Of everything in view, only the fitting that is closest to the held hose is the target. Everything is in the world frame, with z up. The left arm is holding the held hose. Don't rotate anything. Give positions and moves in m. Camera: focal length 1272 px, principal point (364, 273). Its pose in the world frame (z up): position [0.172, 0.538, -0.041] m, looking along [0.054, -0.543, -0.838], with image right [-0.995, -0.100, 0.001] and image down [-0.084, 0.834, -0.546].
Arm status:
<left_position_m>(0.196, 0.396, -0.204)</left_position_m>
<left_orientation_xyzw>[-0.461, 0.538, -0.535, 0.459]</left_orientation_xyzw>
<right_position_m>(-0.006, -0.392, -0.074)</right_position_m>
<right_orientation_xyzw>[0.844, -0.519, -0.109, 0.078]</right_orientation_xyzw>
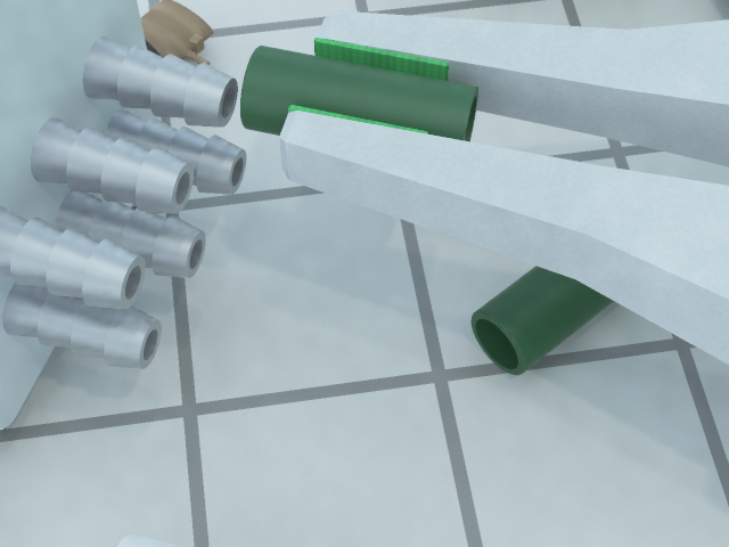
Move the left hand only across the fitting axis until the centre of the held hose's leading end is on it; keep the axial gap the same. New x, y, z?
(0.197, 0.400, -0.204)

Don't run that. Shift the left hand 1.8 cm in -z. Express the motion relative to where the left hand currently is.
(0.000, 0.000, -0.018)
